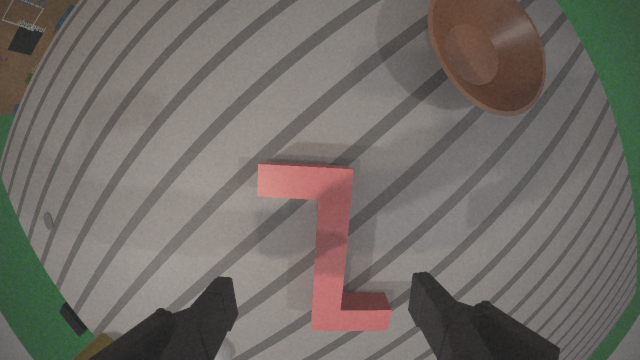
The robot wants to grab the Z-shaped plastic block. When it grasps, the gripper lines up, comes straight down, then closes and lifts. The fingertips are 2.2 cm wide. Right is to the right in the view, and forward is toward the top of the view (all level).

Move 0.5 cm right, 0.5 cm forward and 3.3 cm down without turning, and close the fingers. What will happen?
The fingers miss it, and close on air.

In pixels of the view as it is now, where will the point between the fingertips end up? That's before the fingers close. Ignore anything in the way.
(329, 264)

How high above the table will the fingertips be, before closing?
3.0 cm
